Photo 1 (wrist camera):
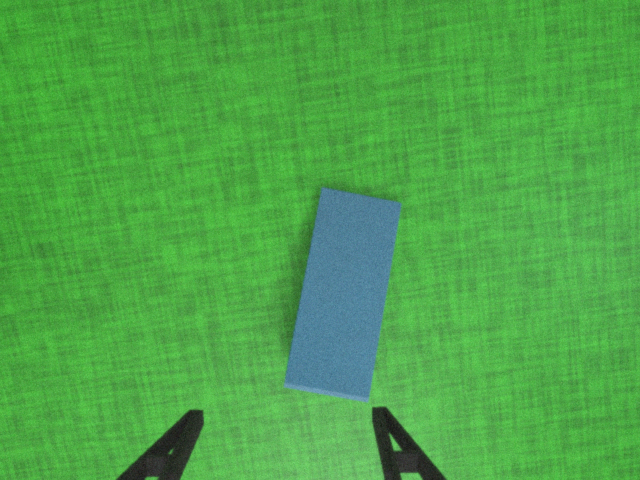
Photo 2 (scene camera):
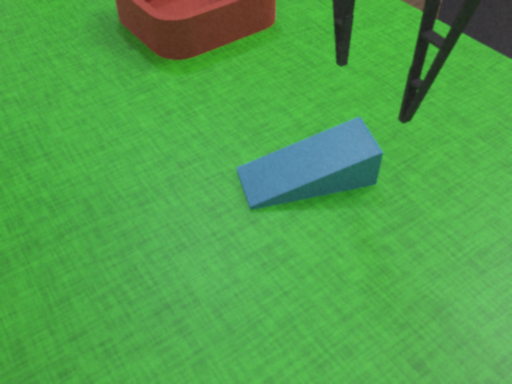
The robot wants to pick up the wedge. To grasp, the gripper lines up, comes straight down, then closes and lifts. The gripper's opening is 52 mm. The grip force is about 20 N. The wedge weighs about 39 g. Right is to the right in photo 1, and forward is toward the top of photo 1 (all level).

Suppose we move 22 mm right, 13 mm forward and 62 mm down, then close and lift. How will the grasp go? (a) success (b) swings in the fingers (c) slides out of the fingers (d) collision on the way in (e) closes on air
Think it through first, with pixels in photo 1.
Open fingertips: [286, 312] and [406, 310]
Their height above the table: 11 mm
Way in: clear.
The fingers overlap it by 10 mm from their tips.
Width at the pads: 36 mm
Once gripped, the pads press on it about 10° from head-on.
Weight: about 39 g
Center of mass: [338, 312], 1 mm horizontally from the middle of where it's gripped
The pads can hold that.
Answer: a
